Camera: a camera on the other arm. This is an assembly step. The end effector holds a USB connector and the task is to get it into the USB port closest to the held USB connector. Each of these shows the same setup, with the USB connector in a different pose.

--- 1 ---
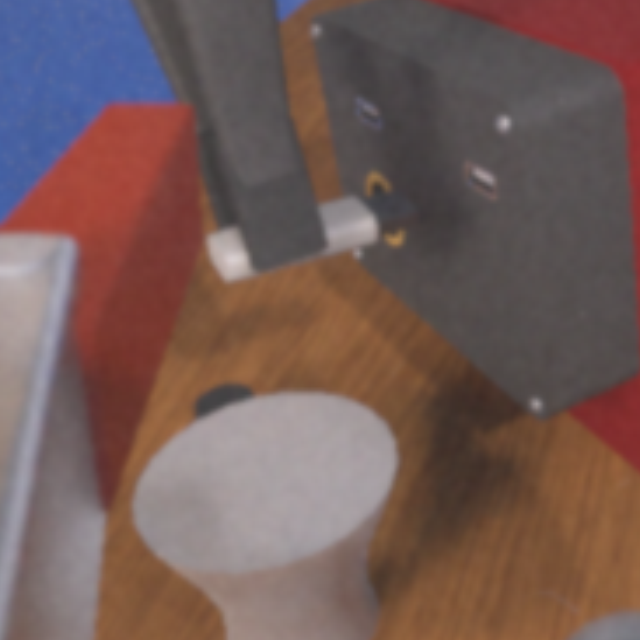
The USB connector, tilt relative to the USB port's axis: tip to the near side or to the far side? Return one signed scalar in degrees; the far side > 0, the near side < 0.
+2

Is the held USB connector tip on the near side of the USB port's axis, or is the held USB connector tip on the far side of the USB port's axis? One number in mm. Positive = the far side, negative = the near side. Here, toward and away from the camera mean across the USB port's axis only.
0.0
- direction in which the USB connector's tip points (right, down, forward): [0.89, -0.23, 0.40]
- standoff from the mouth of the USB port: 20.5 mm

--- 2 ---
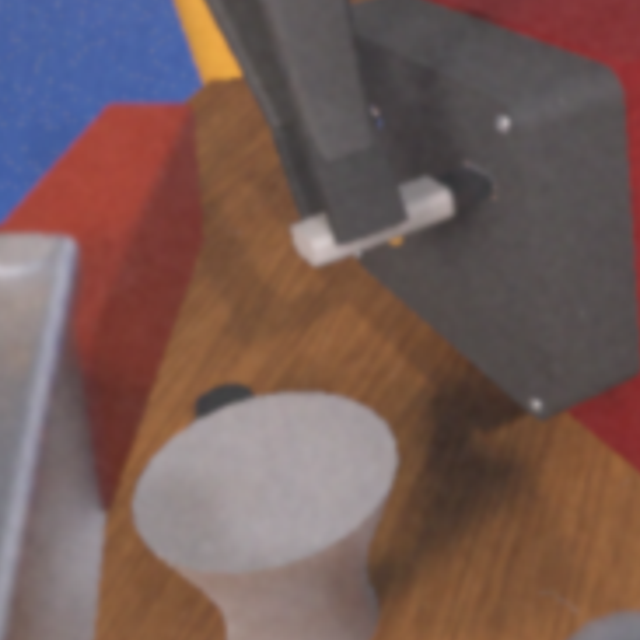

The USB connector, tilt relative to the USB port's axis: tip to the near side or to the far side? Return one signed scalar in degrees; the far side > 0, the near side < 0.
0

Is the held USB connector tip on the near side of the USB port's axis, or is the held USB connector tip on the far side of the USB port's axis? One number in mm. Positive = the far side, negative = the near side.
-0.1
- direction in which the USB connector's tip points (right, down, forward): [0.87, -0.32, 0.37]
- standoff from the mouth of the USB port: 0.2 mm

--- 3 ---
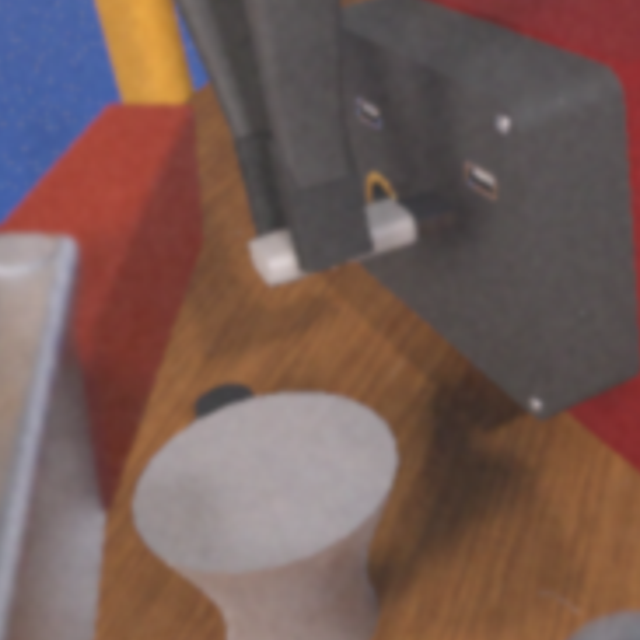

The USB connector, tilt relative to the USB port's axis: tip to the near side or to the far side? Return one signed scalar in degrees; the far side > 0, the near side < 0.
+1

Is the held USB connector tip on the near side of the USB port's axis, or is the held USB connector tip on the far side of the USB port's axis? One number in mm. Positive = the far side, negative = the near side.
+1.2
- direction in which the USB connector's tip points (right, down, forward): [0.89, -0.26, 0.38]
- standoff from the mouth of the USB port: 11.1 mm

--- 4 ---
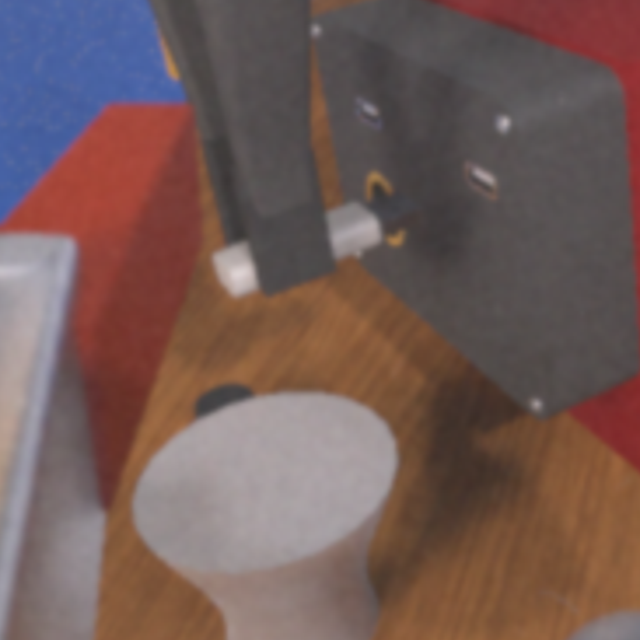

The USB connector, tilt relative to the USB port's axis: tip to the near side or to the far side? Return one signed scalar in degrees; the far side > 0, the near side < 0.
0

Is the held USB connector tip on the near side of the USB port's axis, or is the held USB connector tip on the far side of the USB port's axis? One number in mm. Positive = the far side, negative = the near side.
0.0
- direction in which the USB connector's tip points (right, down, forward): [0.87, -0.32, 0.37]
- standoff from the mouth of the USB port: 20.0 mm

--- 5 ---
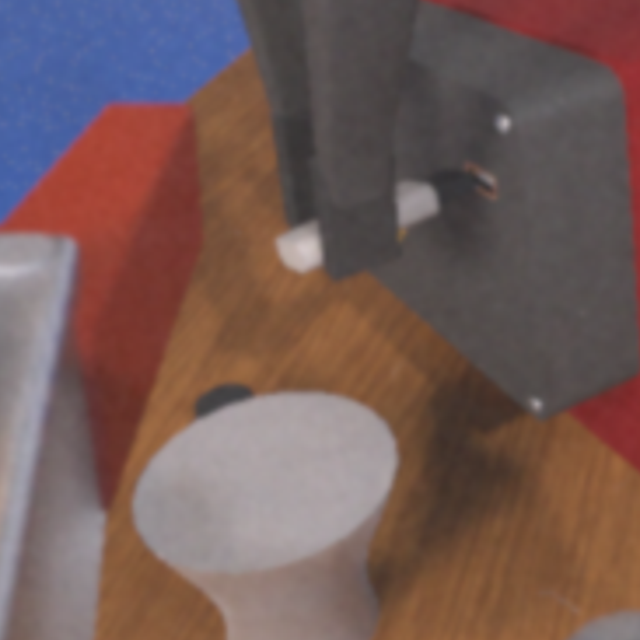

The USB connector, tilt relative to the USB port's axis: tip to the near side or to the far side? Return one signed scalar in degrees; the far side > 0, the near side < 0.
+4

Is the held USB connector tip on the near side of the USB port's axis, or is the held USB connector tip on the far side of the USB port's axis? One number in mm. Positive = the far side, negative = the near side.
-1.1
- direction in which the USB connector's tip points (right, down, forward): [0.82, -0.36, 0.44]
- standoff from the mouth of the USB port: 5.3 mm

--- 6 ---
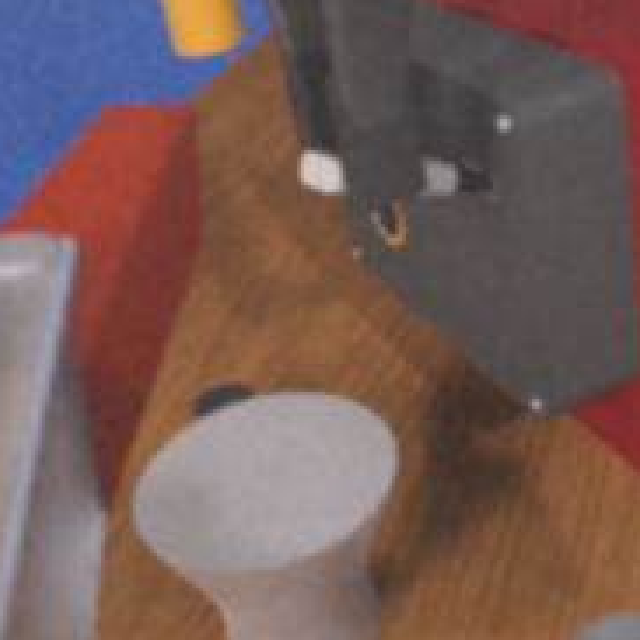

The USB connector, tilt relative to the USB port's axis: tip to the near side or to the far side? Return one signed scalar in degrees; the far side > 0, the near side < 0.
+24

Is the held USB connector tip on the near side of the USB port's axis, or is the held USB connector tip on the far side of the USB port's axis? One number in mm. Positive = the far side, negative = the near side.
0.0
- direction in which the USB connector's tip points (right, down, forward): [0.72, 0.02, 0.69]
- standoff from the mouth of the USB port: 2.4 mm

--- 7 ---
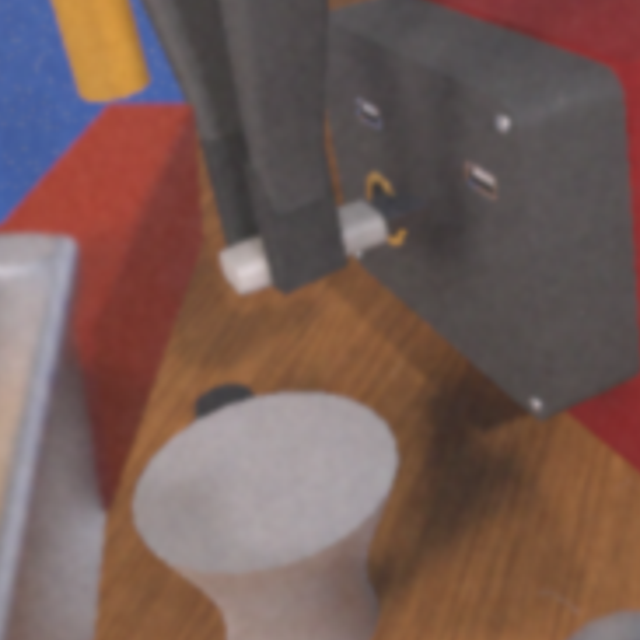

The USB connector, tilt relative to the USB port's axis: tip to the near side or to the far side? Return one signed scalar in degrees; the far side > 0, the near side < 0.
0

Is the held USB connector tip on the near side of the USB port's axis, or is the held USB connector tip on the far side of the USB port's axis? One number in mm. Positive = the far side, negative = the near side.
0.0
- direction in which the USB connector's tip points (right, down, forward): [0.87, -0.32, 0.37]
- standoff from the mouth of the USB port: 18.4 mm

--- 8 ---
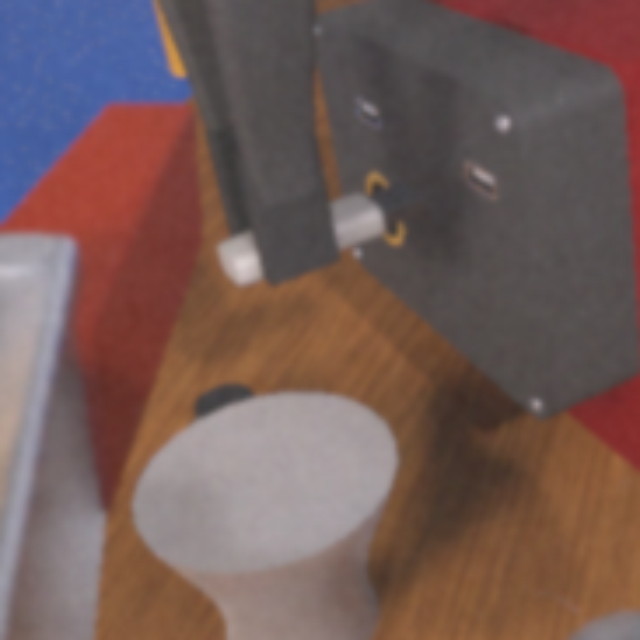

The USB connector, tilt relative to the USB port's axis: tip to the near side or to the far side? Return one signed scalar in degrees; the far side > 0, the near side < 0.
0

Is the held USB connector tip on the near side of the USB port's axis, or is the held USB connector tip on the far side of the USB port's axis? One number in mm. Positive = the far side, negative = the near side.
+0.7
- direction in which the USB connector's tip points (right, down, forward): [0.87, -0.32, 0.37]
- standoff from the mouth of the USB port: 18.1 mm
